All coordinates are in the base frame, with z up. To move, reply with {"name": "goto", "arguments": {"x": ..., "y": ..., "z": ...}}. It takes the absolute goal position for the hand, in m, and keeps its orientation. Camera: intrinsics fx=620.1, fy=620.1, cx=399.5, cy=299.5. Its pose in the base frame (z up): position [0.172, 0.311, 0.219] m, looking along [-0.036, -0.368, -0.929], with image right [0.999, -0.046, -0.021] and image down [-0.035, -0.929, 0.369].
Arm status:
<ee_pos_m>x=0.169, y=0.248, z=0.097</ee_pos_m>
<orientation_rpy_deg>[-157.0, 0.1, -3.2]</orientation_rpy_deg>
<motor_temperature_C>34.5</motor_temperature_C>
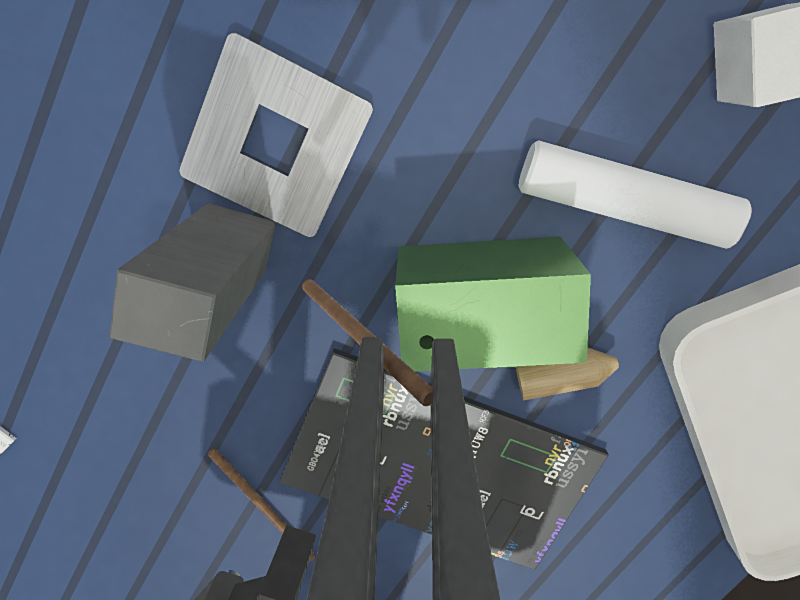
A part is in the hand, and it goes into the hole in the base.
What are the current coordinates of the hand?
x=0.169, y=0.248, z=0.097
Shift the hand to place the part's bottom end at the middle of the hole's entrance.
{"name": "goto", "arguments": {"x": 0.203, "y": 0.224, "z": 0.089}}
